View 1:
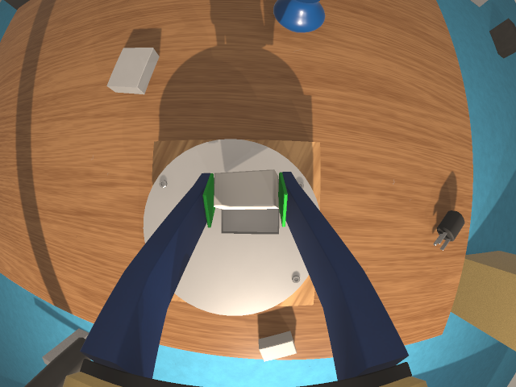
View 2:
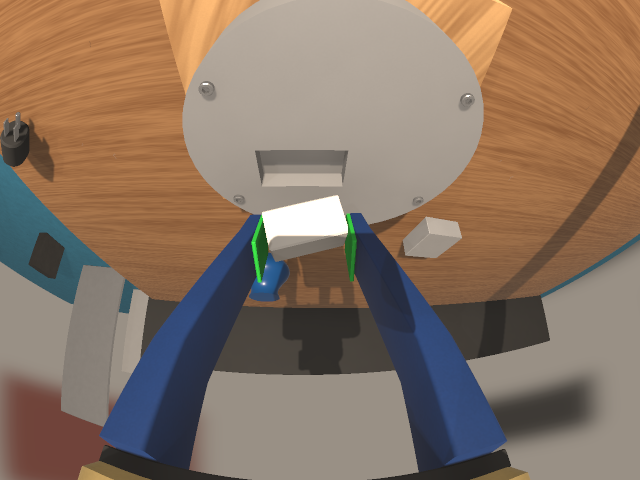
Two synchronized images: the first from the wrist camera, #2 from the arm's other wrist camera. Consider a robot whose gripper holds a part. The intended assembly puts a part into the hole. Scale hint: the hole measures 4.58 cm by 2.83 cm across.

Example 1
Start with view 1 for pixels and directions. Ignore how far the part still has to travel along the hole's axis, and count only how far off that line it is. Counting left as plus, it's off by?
-1.0 mm
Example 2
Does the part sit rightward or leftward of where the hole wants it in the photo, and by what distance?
Rightward, 1.0 mm
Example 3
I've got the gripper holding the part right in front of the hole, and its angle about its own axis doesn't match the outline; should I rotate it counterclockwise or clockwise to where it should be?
Rotate it 1.9° clockwise.
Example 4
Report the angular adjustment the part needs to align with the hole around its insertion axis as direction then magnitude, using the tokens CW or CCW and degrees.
CW 1.9
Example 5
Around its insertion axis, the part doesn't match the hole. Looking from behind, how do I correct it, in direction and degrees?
Clockwise by 1.9°
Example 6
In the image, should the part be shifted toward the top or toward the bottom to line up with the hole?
Toward the bottom
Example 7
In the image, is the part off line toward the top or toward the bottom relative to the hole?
Toward the top
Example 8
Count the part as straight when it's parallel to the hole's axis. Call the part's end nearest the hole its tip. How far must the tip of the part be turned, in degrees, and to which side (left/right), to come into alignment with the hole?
13.7 degrees, left
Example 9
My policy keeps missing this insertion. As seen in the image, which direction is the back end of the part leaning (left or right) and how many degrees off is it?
Left, 13.7 degrees
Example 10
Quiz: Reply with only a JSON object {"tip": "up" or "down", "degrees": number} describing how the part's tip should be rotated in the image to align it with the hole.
{"tip": "up", "degrees": 9.3}
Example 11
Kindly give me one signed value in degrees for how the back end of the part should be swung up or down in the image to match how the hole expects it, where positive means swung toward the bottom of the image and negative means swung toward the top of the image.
+9.3°
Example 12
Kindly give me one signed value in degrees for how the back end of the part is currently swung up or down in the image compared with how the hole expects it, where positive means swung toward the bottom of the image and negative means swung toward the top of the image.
-9.3°
